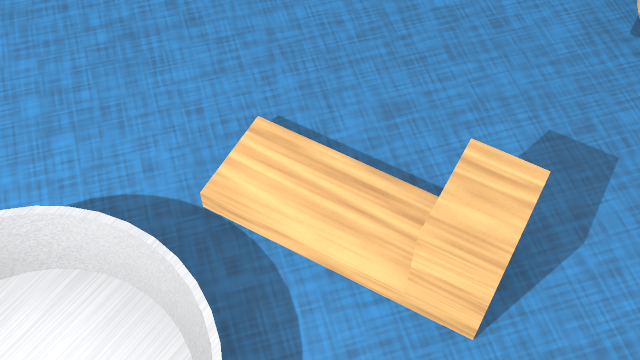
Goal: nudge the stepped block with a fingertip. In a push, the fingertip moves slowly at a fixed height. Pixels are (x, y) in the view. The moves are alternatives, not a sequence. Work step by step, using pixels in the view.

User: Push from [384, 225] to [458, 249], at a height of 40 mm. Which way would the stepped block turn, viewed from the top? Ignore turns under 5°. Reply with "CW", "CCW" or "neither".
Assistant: Center of mass: [412, 226]
Looking along the push, its line passes 14 mm right of the center of mass.
Pushing on the right turns it counterclockwise.
Answer: CCW

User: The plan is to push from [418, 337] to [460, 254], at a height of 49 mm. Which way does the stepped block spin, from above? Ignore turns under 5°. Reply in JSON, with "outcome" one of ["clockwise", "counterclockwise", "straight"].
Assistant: Center of mass: [412, 226]
Looking along the push, its line passes 25 mm right of the center of mass.
Pushing on the right turns it counterclockwise.
Answer: {"outcome": "counterclockwise"}
